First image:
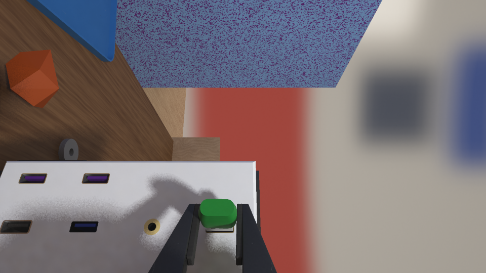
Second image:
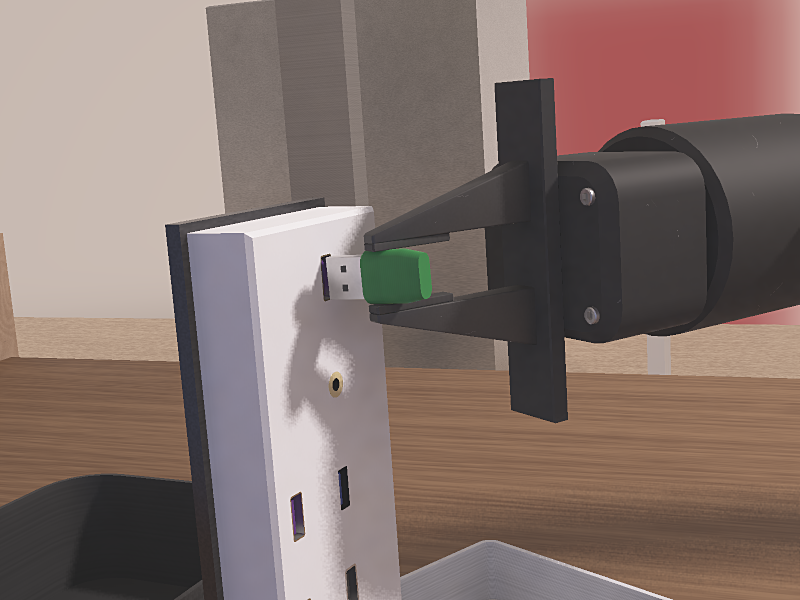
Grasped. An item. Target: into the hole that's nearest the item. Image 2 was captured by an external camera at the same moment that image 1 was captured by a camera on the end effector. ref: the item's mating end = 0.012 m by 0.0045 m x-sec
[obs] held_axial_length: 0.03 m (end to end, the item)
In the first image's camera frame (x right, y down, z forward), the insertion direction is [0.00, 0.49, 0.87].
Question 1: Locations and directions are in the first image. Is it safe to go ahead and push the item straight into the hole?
Yes. It's lined up and straight, so slide it straight in.
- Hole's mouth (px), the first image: [220, 226]
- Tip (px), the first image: [219, 226]
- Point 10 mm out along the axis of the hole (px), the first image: [218, 221]
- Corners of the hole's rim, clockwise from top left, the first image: [207, 221], [233, 221], [233, 232], [206, 232]
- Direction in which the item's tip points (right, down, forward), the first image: [-0.03, 0.48, 0.87]
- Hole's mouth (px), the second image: [327, 277]
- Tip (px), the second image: [331, 277]
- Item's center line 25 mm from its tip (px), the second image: [409, 276]
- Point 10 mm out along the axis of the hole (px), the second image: [357, 278]
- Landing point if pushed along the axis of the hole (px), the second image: [327, 277]
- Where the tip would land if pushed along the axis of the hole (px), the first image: [220, 226]
